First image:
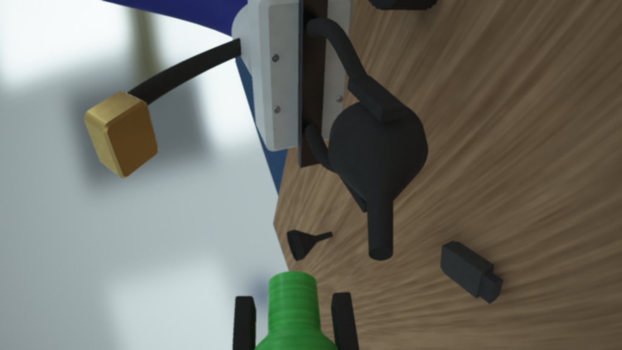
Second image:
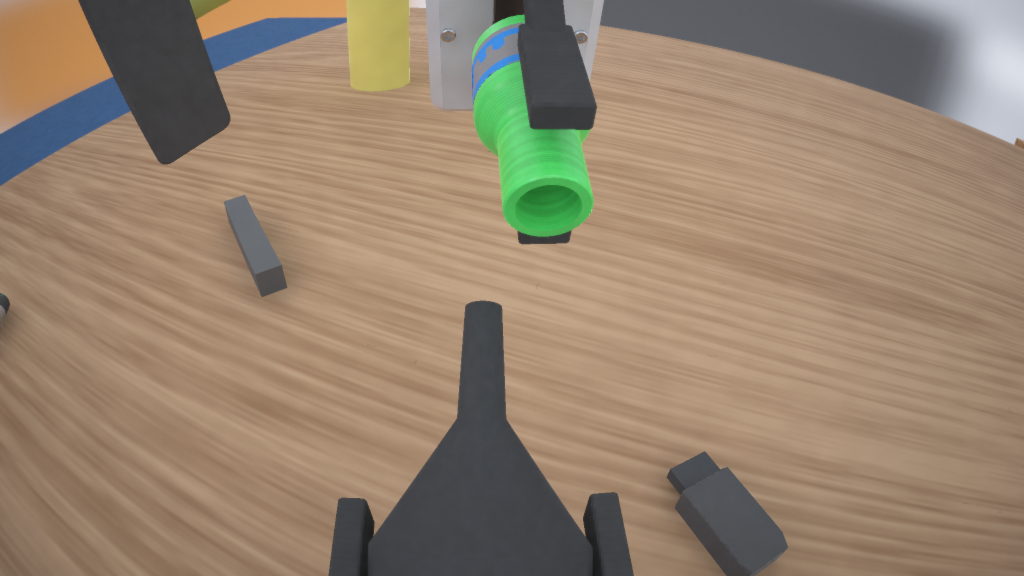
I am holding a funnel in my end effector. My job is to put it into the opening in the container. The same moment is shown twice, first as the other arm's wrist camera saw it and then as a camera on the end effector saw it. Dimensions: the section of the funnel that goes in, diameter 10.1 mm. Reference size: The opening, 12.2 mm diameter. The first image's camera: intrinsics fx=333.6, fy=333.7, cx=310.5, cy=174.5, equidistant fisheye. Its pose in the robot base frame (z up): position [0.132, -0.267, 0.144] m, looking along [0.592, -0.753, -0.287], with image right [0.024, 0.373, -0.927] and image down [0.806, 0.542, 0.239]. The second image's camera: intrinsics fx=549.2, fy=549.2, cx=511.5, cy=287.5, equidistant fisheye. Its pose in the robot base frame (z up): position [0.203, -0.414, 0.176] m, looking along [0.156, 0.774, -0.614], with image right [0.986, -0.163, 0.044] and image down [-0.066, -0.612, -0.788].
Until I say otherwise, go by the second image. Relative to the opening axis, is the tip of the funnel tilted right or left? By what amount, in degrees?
5° right
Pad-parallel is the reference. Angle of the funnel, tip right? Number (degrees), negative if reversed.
+2
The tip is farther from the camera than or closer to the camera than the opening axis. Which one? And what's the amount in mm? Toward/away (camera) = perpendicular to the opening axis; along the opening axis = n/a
27.7 mm farther
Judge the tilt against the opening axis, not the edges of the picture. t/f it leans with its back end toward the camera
false
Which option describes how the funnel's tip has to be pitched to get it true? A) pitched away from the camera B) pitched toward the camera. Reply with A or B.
A
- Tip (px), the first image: (380, 254)
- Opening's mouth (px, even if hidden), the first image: (292, 283)
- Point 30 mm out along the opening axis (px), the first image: (289, 218)
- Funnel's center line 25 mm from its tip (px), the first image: (379, 198)
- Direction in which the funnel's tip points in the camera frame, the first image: [-0.12, 0.68, -0.72]
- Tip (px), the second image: (483, 307)
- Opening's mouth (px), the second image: (548, 208)
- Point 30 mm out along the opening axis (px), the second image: (570, 359)
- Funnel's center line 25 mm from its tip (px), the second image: (481, 421)
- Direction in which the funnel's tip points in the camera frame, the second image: [0.00, -0.92, 0.39]
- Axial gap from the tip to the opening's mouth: 2.2 mm
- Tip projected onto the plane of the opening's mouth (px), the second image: (483, 298)
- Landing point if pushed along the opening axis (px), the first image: (382, 259)
